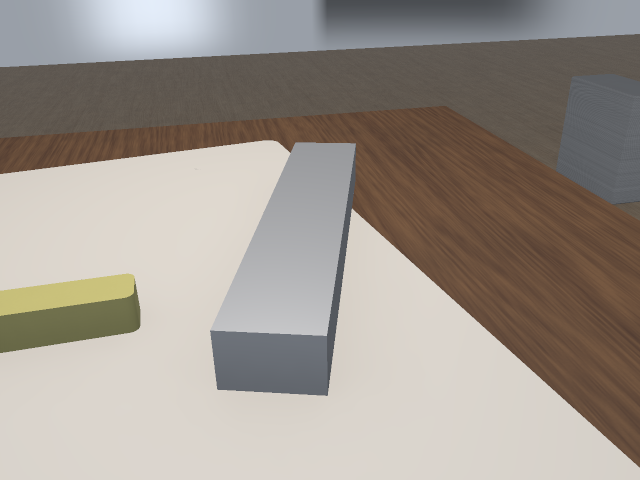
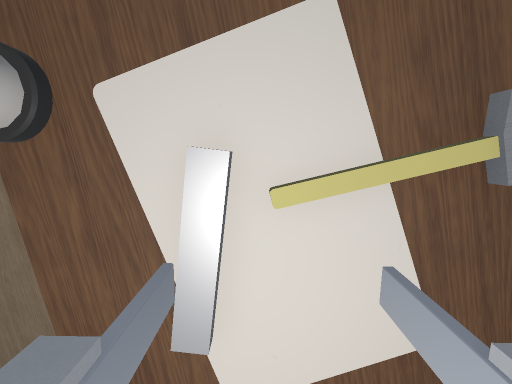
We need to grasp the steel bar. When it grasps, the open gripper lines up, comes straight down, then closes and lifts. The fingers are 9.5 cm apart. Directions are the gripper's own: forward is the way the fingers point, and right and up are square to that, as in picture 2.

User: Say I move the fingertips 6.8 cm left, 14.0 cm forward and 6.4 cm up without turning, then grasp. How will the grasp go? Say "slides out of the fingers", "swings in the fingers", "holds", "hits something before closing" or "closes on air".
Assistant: swings in the fingers

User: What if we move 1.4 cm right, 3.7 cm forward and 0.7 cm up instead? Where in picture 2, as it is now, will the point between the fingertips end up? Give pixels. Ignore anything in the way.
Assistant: (296, 242)

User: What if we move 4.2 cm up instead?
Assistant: (279, 194)
